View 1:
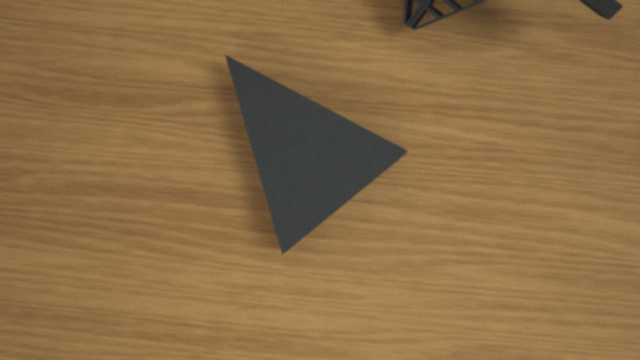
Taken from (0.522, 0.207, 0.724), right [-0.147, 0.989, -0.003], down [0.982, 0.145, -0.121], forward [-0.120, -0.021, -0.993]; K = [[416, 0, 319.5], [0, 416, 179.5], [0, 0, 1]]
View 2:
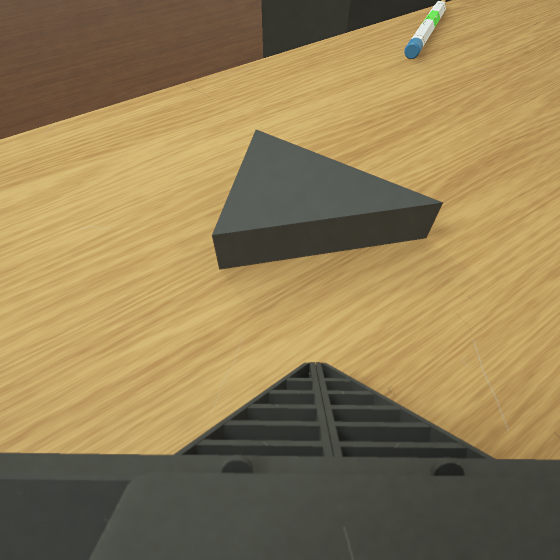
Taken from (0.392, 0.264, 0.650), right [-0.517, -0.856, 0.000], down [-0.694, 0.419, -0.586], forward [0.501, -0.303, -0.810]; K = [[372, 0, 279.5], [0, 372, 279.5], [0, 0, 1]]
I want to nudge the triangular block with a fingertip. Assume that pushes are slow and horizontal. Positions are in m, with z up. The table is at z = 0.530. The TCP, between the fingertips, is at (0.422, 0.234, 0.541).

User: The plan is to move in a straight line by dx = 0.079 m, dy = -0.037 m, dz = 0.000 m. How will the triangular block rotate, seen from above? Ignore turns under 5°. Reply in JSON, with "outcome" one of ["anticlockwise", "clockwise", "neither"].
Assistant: {"outcome": "clockwise"}

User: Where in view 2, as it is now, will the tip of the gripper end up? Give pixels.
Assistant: (282, 188)

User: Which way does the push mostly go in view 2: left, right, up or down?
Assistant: up

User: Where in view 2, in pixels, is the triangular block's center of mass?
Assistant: (301, 203)
